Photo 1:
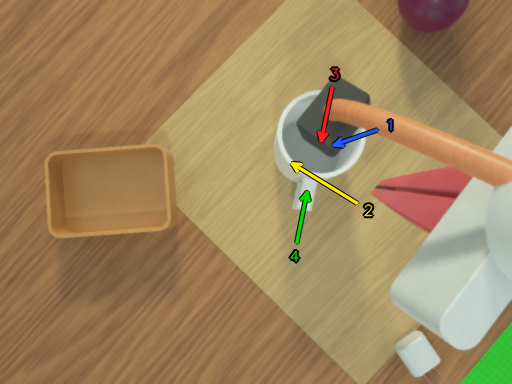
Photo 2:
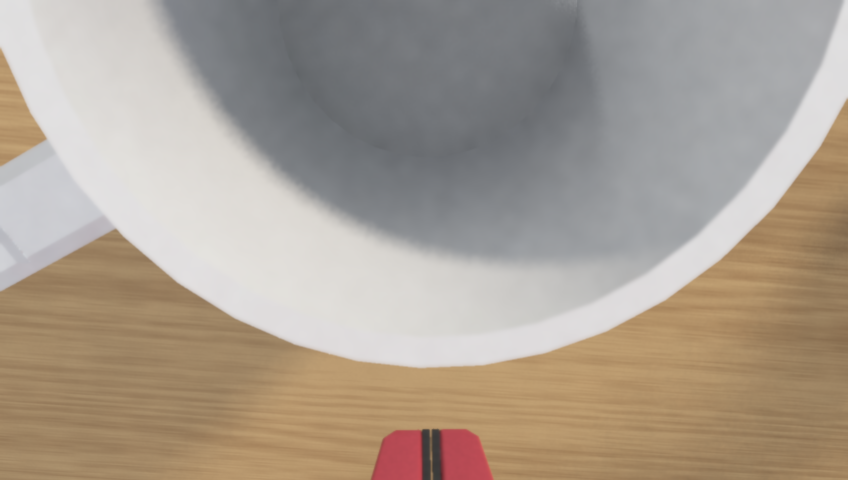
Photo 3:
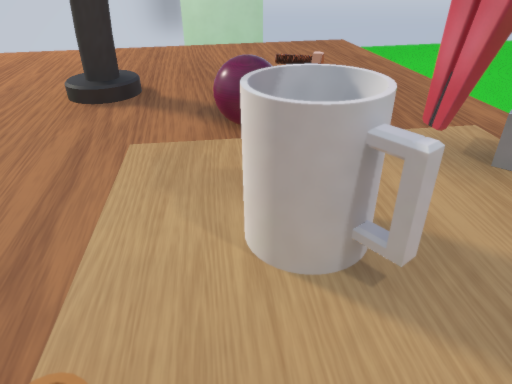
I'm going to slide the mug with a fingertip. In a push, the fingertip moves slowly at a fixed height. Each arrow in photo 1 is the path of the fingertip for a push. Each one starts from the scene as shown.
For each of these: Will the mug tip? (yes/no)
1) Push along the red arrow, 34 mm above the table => no
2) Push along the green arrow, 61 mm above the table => no
